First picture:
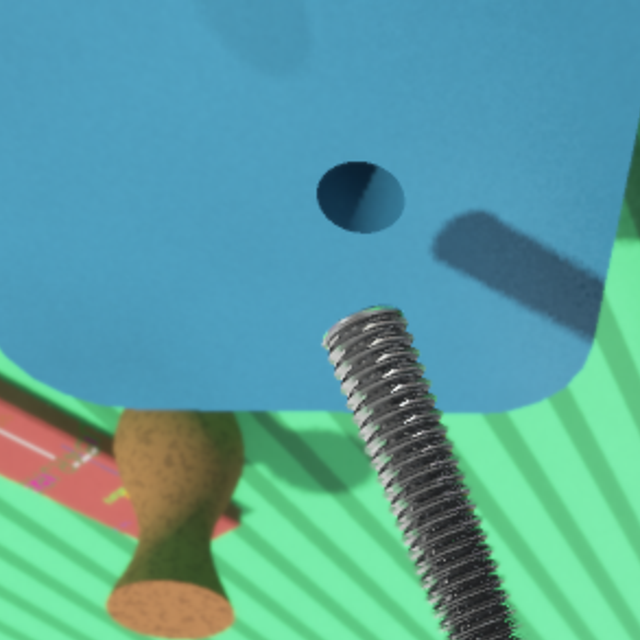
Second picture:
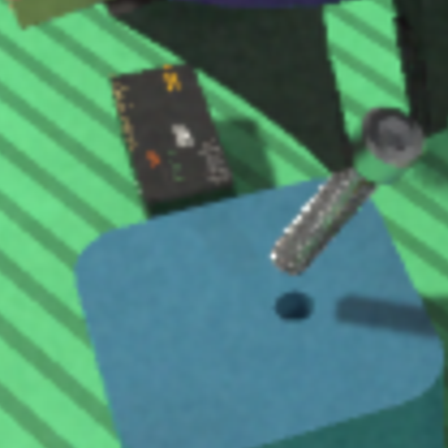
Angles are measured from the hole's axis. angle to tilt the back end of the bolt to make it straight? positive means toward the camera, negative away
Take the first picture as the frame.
+21°
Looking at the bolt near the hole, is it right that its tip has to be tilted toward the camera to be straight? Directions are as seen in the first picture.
No
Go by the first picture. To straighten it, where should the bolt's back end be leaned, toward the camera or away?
It should be leaned toward the camera.
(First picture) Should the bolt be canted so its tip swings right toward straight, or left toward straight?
Right
